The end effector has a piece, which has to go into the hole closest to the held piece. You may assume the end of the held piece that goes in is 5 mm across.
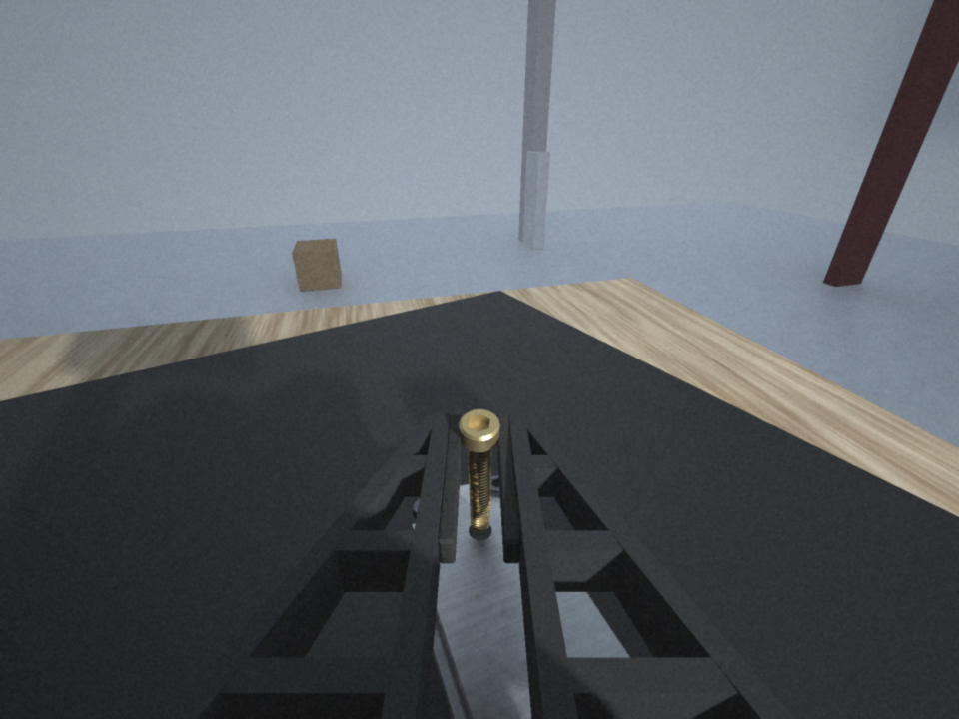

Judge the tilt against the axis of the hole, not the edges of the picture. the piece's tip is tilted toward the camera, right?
no
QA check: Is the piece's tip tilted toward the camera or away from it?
The tip is tilted 13.5° away from the camera.
